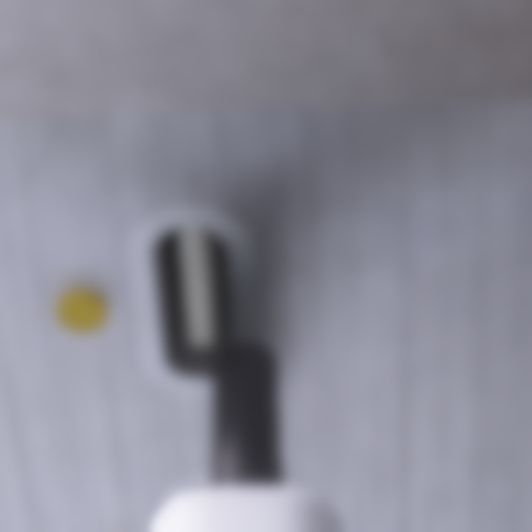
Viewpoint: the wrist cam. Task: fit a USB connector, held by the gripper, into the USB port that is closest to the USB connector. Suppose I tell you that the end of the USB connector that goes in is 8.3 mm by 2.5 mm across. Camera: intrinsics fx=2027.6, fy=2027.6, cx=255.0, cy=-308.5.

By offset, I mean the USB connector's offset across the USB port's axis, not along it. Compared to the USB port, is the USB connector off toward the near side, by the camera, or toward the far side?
Toward the far side, 3.8 mm.
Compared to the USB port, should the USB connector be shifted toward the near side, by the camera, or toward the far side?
Toward the near side, 3.8 mm.
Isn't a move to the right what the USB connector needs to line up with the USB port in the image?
No
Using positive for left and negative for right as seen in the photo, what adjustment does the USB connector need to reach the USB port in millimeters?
+2.0 mm
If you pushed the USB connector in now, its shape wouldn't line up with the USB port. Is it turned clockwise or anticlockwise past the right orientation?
It's turned clockwise past it.
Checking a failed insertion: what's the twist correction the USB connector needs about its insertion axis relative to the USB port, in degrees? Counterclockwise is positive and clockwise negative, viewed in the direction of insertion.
3°
